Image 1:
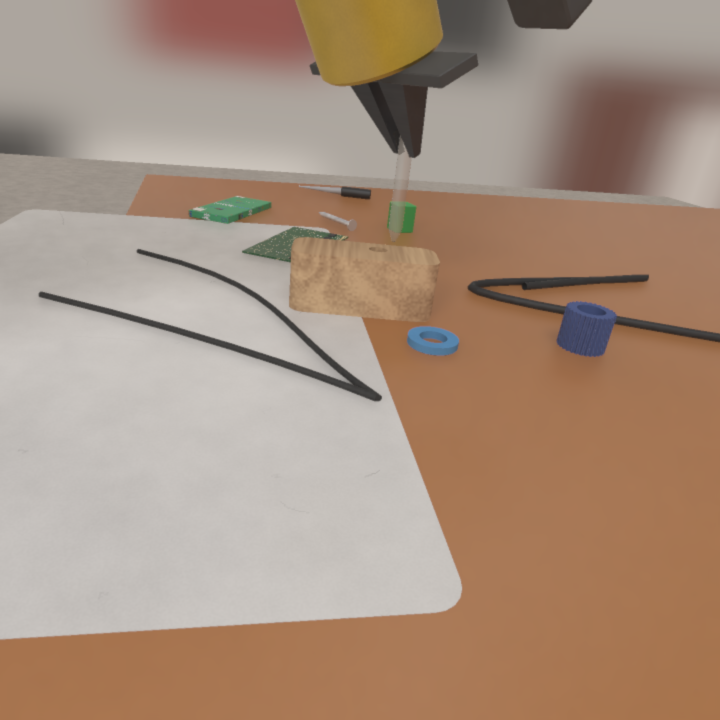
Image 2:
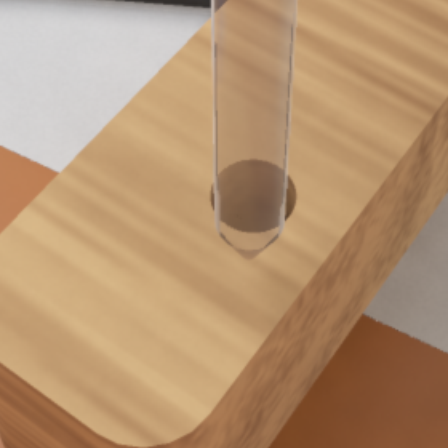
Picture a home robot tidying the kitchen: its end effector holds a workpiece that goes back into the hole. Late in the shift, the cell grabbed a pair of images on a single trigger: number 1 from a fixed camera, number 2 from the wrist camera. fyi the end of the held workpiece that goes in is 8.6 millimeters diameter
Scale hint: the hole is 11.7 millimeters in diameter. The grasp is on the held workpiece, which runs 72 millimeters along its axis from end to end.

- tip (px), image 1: [393, 241]
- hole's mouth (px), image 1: [378, 249]
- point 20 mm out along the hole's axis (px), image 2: [255, 105]
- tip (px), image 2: [248, 252]
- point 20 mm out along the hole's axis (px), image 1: [381, 217]
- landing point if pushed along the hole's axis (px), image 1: [392, 248]
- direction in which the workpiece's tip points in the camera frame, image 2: [-0.02, 0.69, 0.73]
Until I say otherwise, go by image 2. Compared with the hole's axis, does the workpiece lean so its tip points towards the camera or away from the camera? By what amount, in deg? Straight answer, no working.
0.0°
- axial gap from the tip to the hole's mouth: 5 mm
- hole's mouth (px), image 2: [253, 195]
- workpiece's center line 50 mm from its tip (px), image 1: [404, 158]
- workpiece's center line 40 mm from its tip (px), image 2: [253, 50]
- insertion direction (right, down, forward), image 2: [-0.02, 0.69, 0.73]
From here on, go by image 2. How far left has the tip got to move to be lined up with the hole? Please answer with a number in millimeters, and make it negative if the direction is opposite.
0
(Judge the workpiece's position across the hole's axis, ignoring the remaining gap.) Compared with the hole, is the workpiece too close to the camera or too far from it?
Too close
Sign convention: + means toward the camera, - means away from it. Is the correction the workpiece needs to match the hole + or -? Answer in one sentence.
The correction is -.
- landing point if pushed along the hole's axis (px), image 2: [248, 270]
